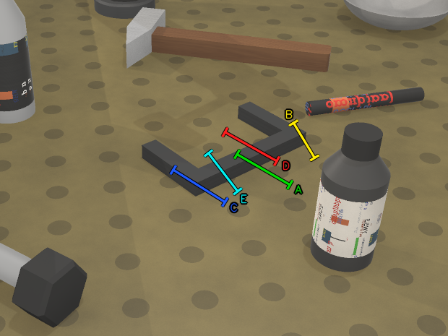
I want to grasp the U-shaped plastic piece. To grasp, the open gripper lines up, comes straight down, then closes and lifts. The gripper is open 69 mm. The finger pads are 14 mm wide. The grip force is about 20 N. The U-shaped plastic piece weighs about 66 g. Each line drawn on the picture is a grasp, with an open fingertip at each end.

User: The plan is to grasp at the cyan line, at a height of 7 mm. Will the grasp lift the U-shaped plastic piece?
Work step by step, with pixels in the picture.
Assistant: Open fingertips: (208, 153) and (237, 191)
Way in: clear.
The fingers overlap it by 9 mm from their tips.
Width at the pads: 22 mm
Once gripped, the pads press on it head-on.
Weight: about 66 g
Center of mass: (234, 150), 39 mm horizontally from the middle of where it's gripped
The pads can hold that.
Answer: Yes
